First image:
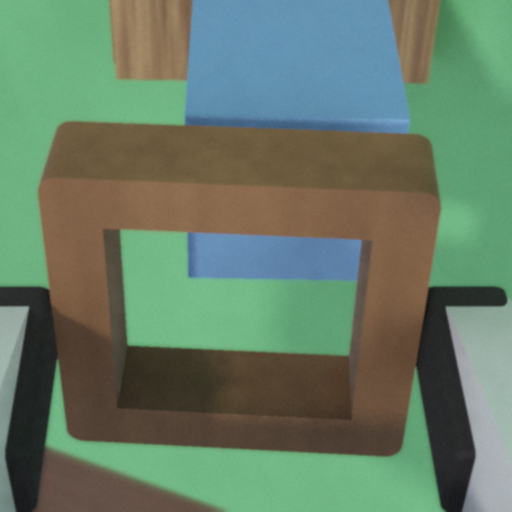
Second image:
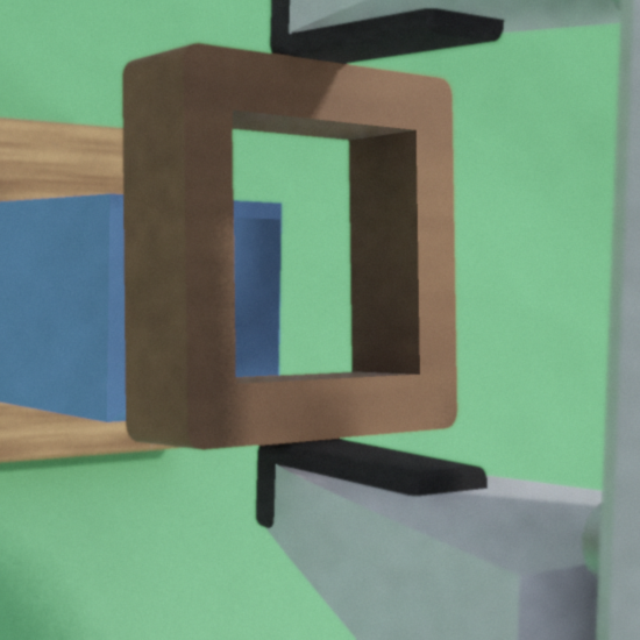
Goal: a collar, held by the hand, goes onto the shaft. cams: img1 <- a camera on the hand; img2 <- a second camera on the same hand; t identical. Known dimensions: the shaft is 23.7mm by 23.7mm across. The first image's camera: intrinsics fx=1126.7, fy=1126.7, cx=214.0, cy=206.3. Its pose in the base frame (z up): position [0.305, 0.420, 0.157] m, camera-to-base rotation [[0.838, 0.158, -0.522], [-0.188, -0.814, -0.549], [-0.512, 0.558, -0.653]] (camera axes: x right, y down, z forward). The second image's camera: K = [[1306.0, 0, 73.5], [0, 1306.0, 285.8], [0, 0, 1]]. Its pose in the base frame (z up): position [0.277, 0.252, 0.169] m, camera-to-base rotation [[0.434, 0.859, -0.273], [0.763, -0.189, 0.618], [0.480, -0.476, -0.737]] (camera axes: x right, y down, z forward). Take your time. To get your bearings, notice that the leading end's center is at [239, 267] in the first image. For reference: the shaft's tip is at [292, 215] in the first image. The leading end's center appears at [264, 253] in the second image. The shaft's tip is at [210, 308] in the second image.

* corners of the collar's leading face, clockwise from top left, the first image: [53, 118], [434, 132], [395, 392], [81, 377]
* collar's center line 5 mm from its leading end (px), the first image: [237, 300]
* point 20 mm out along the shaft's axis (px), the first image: [298, 350]
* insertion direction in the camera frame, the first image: [0.02, -0.65, 0.76]
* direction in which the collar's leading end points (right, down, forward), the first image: [0.06, -0.62, 0.78]
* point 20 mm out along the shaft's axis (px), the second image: [344, 315]
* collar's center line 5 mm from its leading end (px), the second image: [299, 251]
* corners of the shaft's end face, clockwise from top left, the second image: [136, 213], [280, 219], [277, 396], [133, 404]
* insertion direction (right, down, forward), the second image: [-0.54, -0.02, 0.84]
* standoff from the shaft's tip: 9 mm
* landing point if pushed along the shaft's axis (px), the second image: [211, 253]
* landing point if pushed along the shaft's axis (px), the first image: [239, 214]
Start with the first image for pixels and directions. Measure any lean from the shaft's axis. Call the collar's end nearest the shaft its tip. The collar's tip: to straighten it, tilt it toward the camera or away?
Toward, by 2°.
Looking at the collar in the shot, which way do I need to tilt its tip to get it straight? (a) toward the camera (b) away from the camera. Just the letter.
a
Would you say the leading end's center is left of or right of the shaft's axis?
left
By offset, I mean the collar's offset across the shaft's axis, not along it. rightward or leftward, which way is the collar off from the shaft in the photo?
leftward
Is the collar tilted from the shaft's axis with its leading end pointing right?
yes
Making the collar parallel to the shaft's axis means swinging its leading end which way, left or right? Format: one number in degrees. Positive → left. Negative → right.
+2
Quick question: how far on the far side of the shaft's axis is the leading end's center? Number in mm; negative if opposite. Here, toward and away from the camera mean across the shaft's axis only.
0
